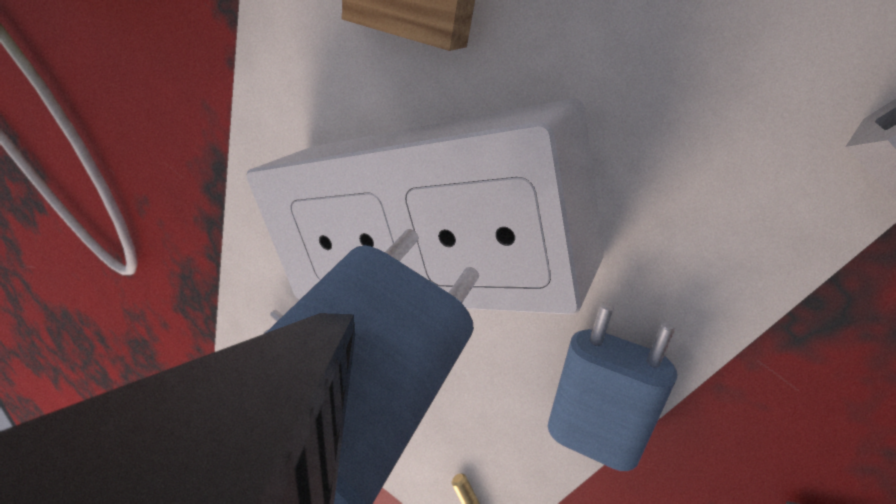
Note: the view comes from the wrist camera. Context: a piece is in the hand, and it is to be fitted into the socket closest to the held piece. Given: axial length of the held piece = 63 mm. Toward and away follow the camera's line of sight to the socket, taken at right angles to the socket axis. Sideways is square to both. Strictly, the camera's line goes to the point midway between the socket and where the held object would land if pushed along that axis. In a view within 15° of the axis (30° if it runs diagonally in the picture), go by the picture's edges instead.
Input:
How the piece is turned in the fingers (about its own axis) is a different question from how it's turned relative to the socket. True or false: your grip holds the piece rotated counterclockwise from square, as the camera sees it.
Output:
False

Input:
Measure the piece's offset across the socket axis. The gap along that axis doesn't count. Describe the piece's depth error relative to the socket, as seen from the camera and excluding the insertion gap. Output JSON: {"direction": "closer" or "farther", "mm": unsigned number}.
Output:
{"direction": "farther", "mm": 1}

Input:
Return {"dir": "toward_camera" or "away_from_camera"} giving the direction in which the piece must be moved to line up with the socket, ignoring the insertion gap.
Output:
{"dir": "toward_camera"}

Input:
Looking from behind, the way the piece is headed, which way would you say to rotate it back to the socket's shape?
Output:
Counterclockwise.

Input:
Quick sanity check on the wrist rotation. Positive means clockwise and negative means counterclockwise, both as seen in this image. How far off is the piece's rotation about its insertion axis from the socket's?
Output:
40°

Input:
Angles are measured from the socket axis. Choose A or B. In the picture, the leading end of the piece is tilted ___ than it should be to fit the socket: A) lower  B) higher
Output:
B

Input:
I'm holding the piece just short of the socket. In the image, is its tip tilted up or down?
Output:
Up

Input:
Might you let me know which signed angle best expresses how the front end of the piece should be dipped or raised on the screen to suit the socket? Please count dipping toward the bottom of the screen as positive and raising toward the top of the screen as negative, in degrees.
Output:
+6°

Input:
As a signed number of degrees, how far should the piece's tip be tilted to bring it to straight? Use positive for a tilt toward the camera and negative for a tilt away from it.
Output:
-7°

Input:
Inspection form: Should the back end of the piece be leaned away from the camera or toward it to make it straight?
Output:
The back end should be leaned 7° toward the camera.

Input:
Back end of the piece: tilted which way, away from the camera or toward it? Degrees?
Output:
Away from the camera, 7°

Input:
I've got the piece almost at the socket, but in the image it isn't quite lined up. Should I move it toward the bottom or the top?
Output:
bottom
